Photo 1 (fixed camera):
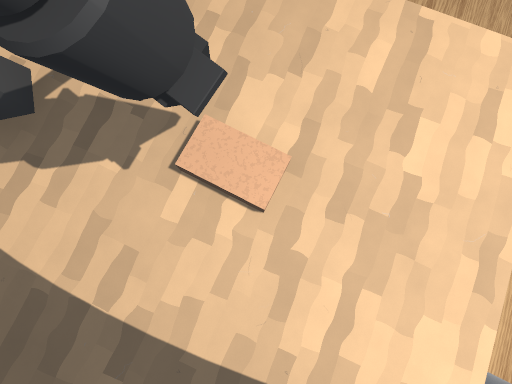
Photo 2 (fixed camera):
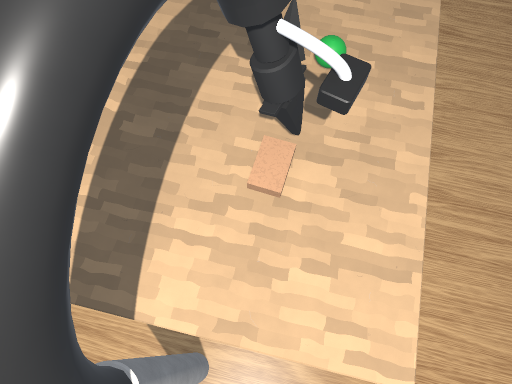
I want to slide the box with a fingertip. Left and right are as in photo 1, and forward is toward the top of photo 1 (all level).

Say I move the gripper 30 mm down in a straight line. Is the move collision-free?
Yes
